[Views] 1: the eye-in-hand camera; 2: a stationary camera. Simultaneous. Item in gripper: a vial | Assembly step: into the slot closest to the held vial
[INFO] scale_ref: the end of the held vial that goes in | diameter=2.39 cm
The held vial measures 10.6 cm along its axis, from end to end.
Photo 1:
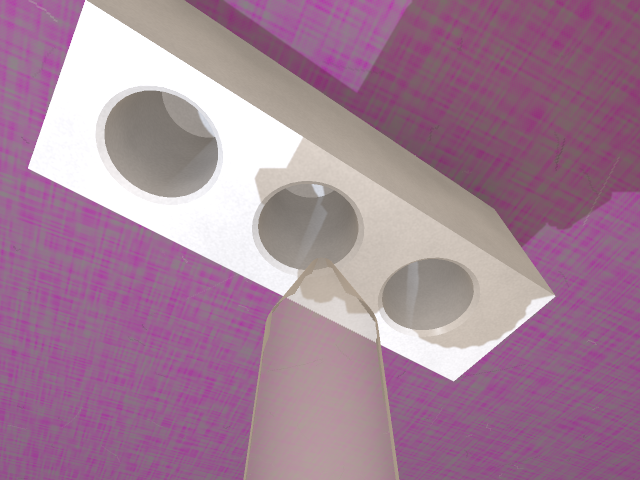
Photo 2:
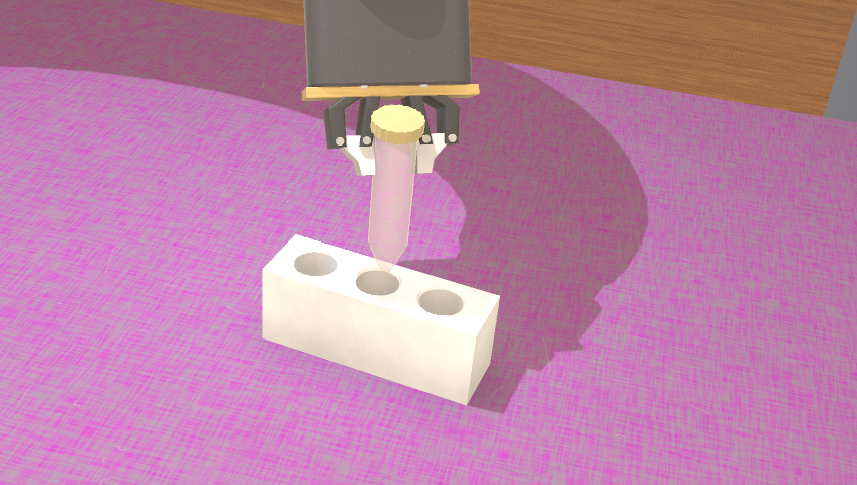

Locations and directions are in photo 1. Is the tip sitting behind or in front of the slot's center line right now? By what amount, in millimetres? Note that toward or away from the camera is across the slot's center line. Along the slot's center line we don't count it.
Behind, 3.5 mm
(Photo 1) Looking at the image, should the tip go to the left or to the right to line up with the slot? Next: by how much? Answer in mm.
Left, 3.7 mm
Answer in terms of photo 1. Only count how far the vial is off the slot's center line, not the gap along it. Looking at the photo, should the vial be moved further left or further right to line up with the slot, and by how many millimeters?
Further left, 3.7 mm
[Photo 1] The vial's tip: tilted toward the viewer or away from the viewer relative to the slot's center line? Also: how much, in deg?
Toward, 3 degrees
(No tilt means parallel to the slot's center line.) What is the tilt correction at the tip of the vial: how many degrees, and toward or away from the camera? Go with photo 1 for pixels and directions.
3° away from the camera
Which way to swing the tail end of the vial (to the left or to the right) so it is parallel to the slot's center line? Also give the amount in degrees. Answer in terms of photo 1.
0 degrees
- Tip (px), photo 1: (321, 267)
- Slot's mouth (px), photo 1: (308, 232)
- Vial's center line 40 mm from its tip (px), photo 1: (321, 409)
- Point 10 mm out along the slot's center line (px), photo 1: (307, 253)
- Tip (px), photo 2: (385, 269)
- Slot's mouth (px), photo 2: (377, 281)
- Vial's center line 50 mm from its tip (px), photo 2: (391, 202)
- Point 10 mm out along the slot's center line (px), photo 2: (378, 267)
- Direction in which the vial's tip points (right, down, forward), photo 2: [-0.09, 0.79, 0.60]
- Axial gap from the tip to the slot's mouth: 11.0 mm
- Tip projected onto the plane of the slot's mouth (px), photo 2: (384, 284)
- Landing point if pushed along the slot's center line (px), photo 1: (321, 243)
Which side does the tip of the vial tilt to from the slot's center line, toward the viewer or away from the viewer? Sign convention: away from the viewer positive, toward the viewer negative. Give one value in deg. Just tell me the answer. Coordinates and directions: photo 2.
3
